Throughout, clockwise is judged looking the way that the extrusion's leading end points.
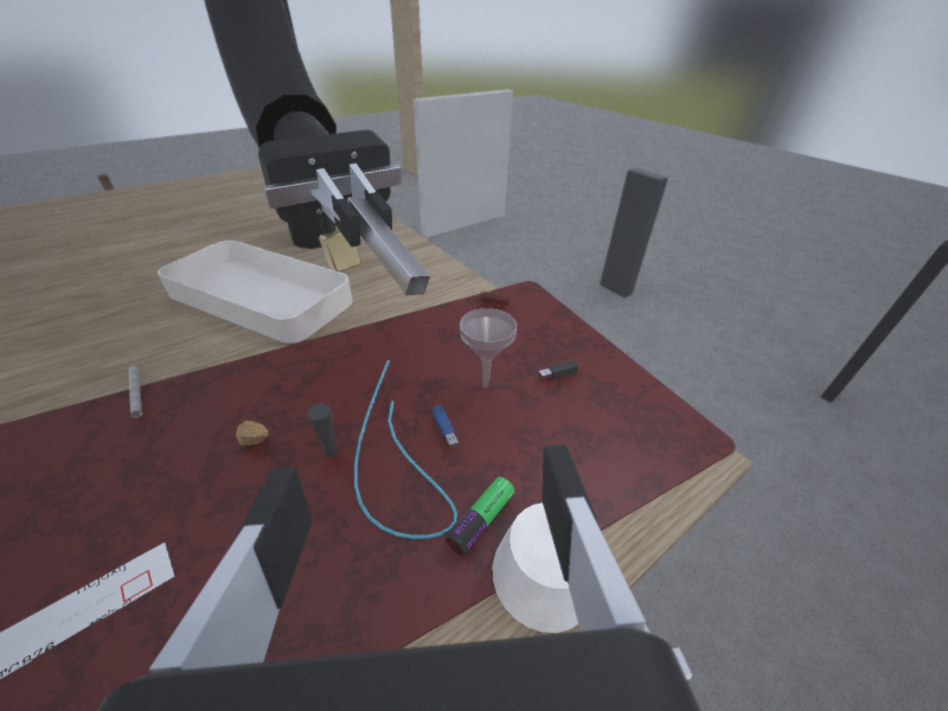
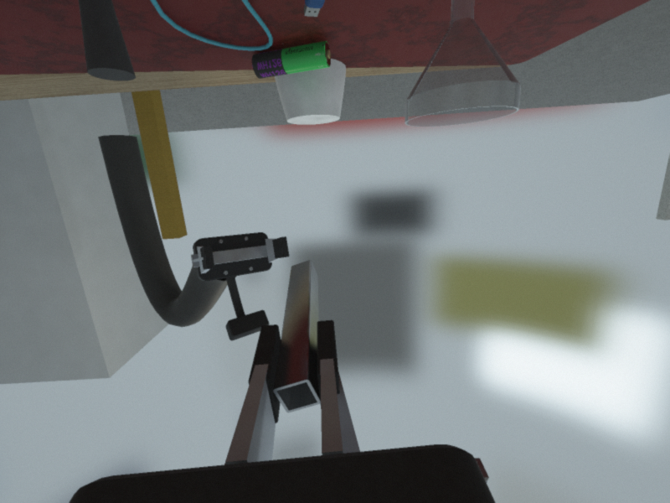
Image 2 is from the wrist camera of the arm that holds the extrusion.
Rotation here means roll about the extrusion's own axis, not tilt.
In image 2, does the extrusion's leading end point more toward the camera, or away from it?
away
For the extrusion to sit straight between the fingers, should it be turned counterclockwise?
no
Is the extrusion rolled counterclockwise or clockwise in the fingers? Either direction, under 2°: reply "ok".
counterclockwise
